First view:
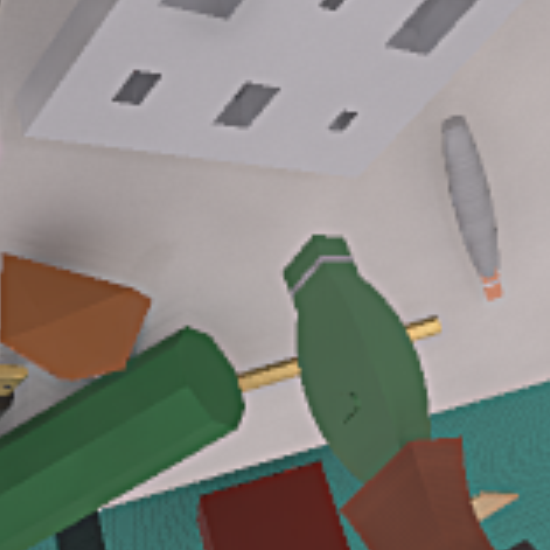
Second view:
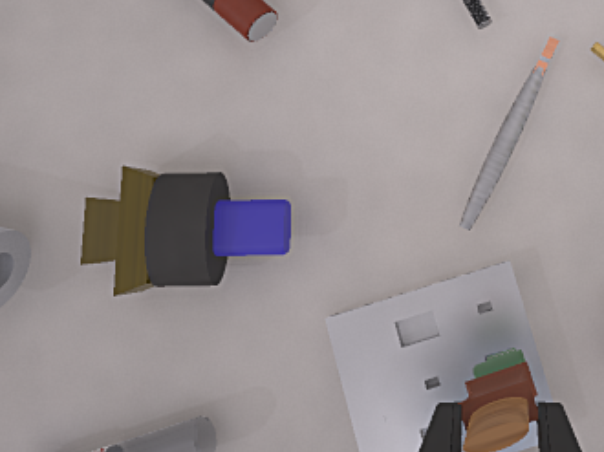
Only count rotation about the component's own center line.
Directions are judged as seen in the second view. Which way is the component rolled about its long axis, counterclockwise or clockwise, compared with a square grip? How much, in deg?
18 degrees counterclockwise
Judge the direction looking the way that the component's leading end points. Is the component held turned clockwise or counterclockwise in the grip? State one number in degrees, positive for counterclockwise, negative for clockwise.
18
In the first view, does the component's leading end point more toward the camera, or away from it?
away
